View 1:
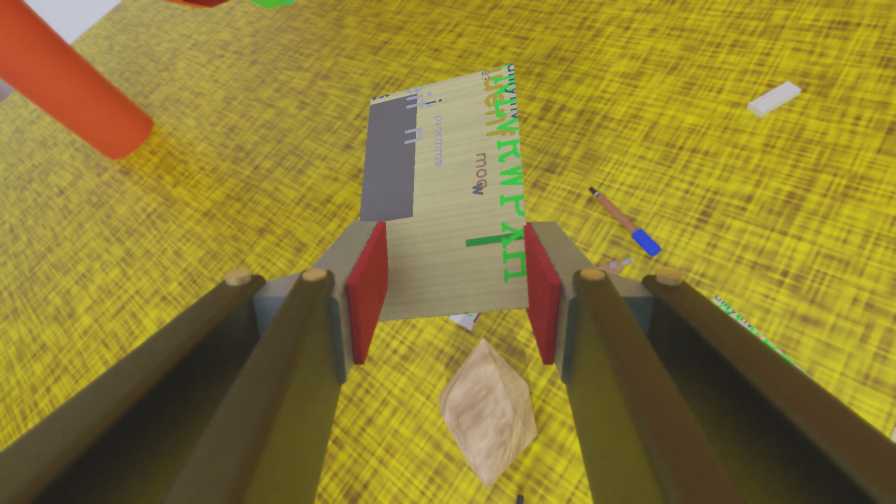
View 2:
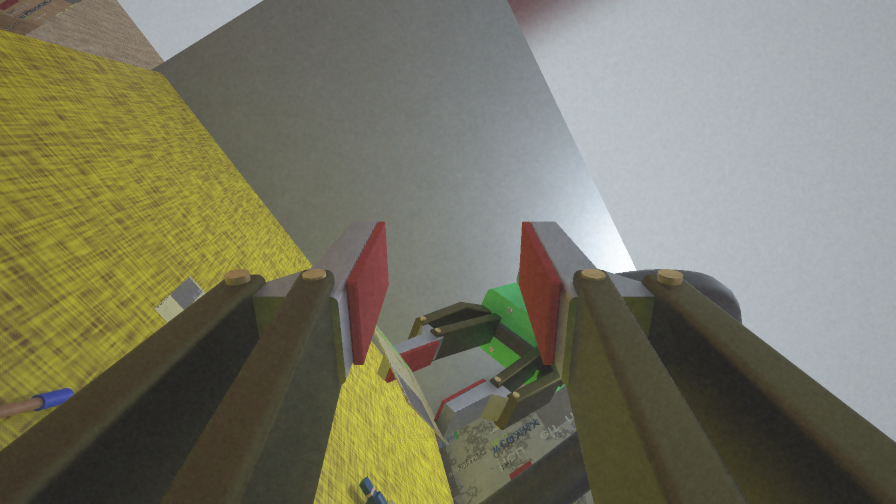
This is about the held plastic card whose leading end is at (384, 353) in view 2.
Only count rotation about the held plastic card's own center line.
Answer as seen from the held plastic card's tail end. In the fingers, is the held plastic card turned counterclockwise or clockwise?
Counterclockwise
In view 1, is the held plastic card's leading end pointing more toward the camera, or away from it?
Away
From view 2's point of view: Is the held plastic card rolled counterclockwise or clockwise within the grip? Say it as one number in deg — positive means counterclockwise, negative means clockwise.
-18
